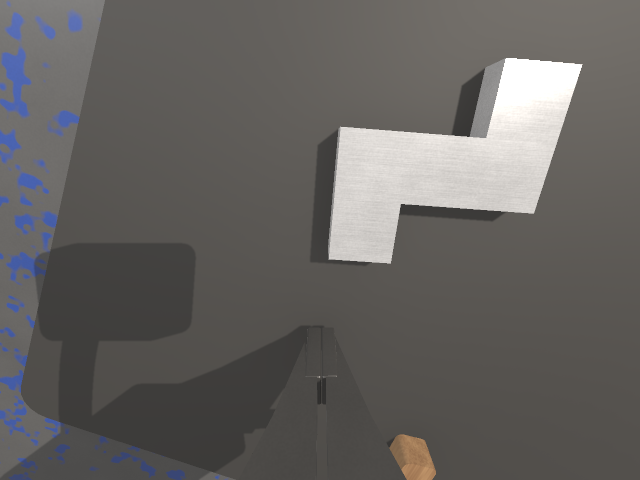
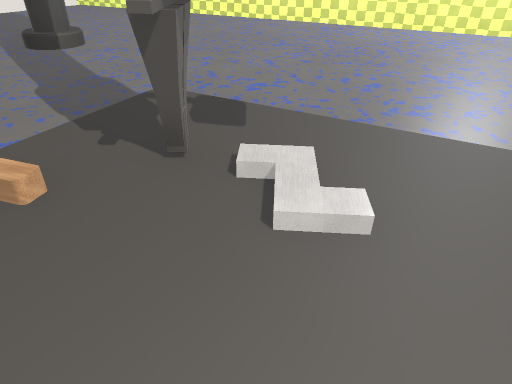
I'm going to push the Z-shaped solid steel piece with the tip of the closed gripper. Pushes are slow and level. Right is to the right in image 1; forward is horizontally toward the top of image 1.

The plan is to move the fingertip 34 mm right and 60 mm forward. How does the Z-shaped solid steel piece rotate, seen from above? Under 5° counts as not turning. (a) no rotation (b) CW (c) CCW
a
